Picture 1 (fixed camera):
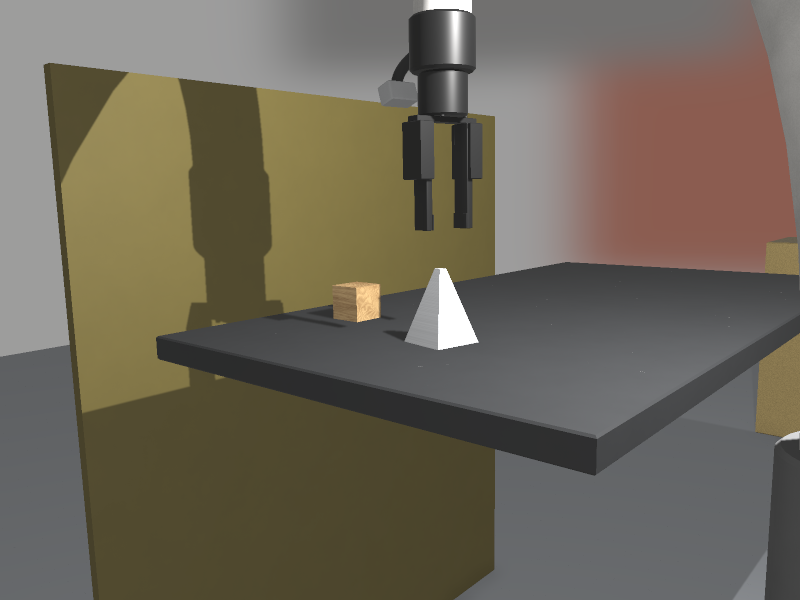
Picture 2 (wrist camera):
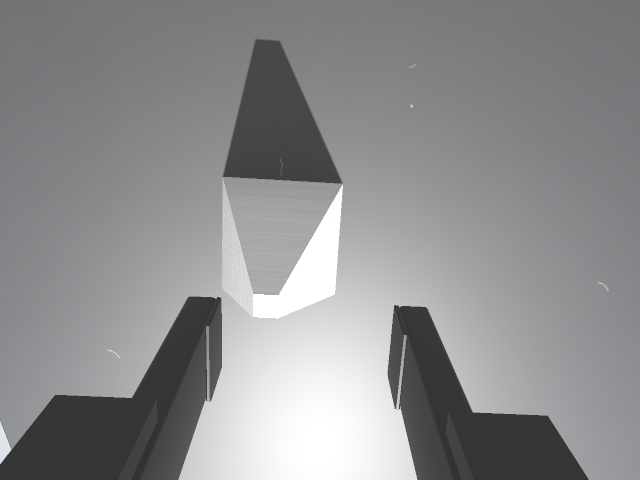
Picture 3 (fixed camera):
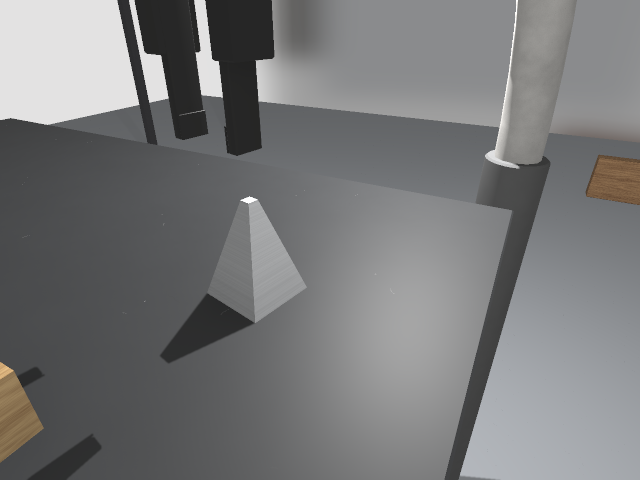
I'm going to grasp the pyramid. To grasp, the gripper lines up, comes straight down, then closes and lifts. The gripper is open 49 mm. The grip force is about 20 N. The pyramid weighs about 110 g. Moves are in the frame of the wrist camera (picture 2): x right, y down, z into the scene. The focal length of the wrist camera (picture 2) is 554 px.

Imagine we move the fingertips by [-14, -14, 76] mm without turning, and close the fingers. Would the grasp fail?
No

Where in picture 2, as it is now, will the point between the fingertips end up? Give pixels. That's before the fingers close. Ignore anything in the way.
[277, 272]

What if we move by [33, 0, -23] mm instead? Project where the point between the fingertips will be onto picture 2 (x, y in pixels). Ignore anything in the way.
[436, 352]

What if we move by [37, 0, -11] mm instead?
[443, 343]

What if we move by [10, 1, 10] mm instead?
[338, 334]

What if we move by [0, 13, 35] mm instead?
[308, 355]
